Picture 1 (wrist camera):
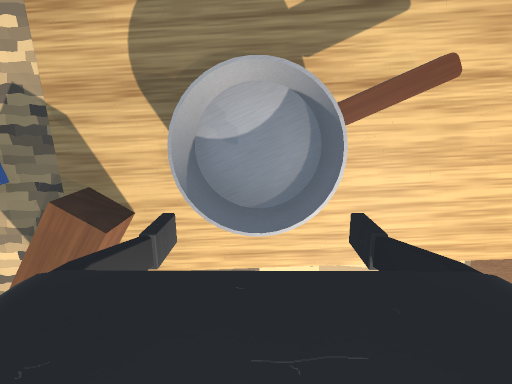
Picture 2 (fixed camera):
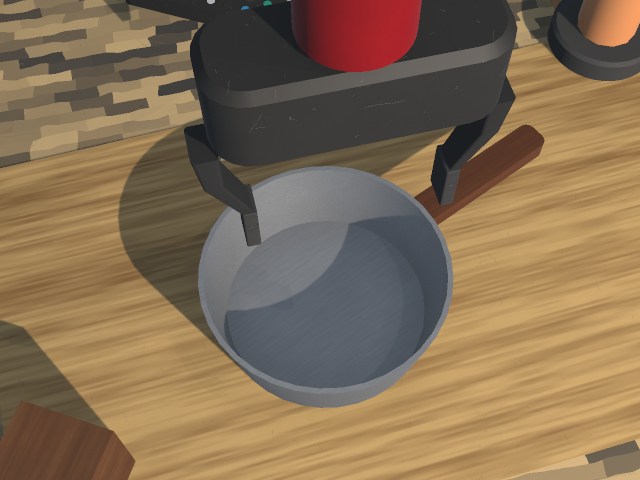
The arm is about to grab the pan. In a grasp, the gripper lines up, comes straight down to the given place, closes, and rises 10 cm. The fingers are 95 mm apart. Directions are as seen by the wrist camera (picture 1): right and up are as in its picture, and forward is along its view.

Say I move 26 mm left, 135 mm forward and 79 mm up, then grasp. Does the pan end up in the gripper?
No.
